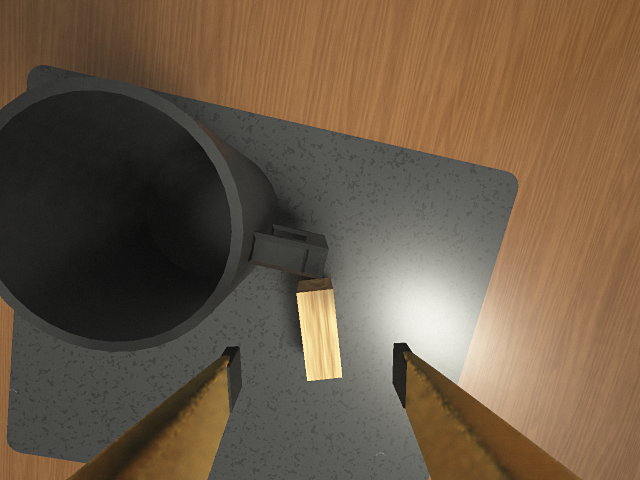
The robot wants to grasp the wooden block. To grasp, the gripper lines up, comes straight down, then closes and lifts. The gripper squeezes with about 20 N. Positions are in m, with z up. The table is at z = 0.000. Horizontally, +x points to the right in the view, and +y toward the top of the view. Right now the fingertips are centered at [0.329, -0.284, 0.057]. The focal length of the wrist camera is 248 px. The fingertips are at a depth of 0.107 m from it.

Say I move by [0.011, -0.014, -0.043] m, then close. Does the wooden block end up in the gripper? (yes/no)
yes

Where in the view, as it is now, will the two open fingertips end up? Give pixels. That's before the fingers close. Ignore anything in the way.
[281, 342] and [387, 340]

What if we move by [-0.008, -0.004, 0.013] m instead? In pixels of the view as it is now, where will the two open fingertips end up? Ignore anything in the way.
[210, 398] and [381, 394]

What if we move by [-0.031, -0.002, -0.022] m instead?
[193, 344] and [319, 341]

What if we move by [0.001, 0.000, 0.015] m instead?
[231, 391] and [405, 387]

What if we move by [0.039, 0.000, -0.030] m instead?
[329, 330] and [445, 328]

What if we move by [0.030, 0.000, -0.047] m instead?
[312, 317] and [417, 315]

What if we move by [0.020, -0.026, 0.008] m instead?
[288, 437] and [444, 432]

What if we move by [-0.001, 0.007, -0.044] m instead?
[260, 308] and [368, 306]
